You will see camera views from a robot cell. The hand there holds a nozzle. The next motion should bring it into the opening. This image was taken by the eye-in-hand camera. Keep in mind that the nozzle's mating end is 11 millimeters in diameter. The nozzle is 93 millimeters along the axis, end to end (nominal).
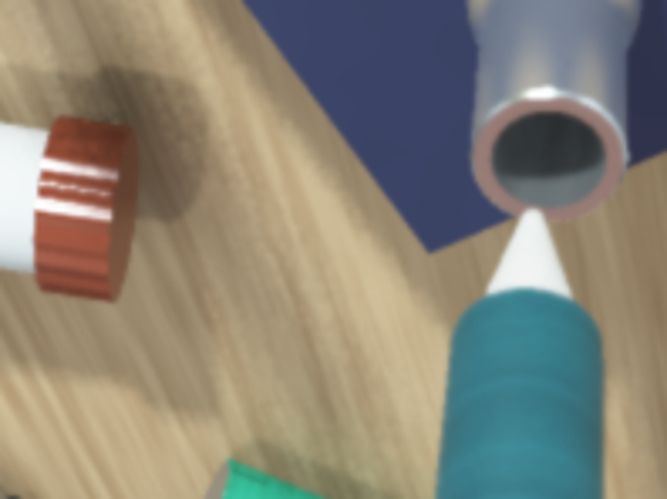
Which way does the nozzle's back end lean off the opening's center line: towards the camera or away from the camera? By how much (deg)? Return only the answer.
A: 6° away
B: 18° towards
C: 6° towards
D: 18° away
C
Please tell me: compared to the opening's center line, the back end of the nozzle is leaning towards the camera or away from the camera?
Towards
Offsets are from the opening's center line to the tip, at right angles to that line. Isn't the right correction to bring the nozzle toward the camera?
No
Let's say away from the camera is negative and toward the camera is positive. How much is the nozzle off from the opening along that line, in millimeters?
+3 mm
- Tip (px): (532, 219)
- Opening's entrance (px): (548, 160)
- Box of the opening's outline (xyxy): [491, 110, 606, 208]
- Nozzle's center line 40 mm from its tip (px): (520, 476)
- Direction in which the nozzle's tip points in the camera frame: [0.04, -0.70, 0.71]
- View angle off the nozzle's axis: 32°
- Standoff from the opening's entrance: 15 mm
